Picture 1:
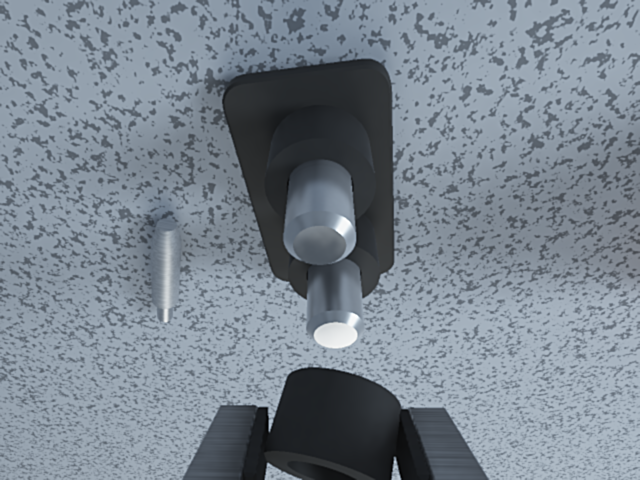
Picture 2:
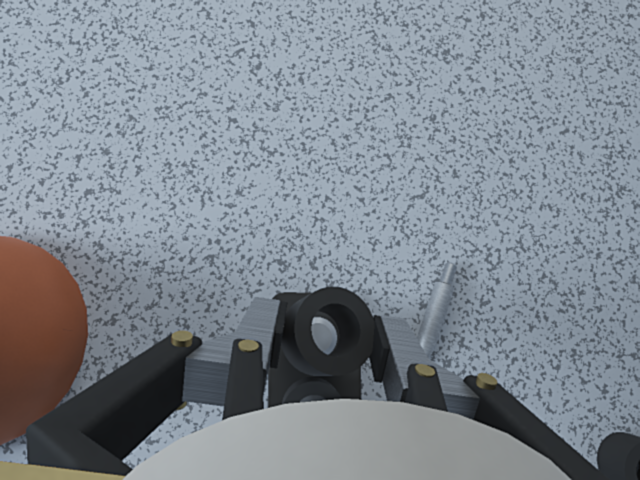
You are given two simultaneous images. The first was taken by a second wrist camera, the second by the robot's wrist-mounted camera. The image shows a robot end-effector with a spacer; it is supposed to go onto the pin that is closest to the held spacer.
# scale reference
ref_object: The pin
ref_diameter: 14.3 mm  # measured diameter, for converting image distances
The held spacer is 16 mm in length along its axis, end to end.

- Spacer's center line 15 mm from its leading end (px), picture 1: [325, 468]
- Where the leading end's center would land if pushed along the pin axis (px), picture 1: [340, 338]
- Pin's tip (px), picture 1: [335, 335]
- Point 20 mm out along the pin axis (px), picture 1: [337, 417]

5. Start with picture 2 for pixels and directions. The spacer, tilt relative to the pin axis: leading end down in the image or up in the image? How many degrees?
Down, 6°

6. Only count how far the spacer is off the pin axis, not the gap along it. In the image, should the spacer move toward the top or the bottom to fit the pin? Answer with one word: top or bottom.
bottom
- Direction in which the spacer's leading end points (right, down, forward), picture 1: [0.25, -0.75, 0.61]

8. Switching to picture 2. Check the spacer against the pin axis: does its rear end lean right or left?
Right

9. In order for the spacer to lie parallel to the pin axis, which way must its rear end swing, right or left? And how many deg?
Left, 15°
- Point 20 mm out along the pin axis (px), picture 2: [322, 339]
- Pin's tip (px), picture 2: [317, 337]
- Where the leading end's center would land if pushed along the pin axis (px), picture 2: [314, 334]
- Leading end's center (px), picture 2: [317, 335]
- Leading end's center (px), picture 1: [342, 393]
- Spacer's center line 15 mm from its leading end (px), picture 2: [334, 329]

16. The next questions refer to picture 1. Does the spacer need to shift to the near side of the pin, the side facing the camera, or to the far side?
near

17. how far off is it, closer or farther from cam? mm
farther, 1.1 mm
